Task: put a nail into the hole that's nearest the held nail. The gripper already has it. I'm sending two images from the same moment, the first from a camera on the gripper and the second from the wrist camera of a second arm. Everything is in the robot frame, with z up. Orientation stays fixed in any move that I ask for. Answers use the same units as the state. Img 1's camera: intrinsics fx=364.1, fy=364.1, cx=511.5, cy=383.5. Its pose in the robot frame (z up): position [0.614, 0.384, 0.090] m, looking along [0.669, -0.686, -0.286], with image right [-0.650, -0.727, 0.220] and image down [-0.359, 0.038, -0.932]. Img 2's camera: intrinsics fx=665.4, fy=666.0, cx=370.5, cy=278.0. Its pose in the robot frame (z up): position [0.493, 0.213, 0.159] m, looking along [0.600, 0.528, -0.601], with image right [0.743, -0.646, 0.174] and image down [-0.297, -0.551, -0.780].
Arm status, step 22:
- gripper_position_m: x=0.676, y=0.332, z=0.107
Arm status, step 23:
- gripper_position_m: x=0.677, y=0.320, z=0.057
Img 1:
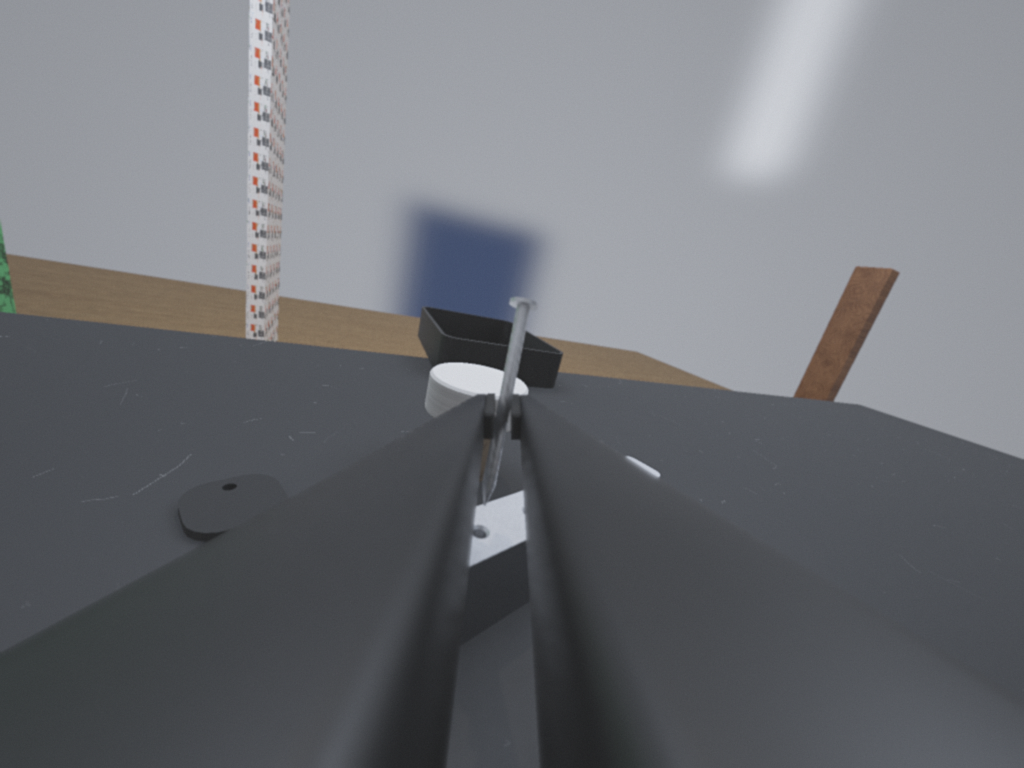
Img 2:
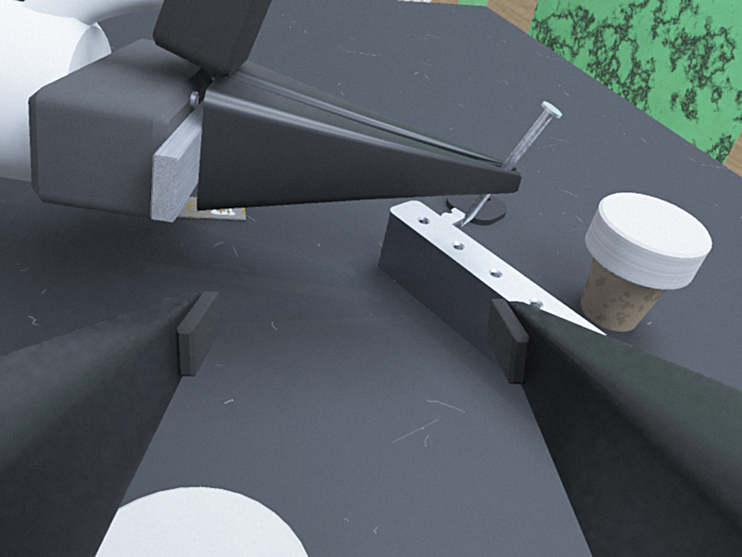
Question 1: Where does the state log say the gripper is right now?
x=0.677, y=0.320, z=0.057
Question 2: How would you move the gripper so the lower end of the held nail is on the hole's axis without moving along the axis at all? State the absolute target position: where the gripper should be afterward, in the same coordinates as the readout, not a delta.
x=0.677, y=0.319, z=0.057
